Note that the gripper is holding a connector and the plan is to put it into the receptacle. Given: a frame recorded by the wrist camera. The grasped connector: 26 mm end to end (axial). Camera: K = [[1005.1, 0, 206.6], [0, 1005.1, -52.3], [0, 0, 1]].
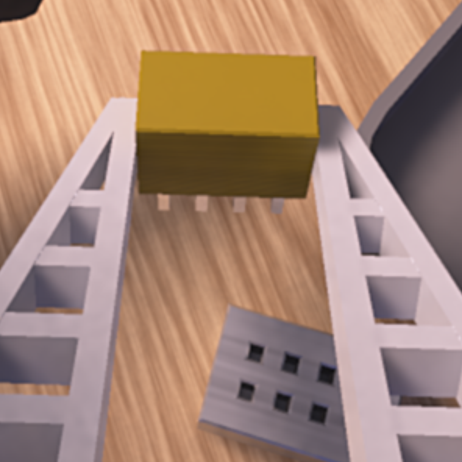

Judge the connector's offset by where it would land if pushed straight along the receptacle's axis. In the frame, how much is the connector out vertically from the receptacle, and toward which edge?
24 mm, toward the top edge
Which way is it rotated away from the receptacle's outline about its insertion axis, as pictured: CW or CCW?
CCW
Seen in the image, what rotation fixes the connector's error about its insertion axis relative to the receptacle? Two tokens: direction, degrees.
clockwise 14
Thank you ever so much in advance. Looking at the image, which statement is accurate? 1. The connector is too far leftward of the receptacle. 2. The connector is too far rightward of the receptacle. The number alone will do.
1
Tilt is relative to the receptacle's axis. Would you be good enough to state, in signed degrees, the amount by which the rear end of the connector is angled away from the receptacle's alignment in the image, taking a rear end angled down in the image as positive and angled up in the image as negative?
-11°
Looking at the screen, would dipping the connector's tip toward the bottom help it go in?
No
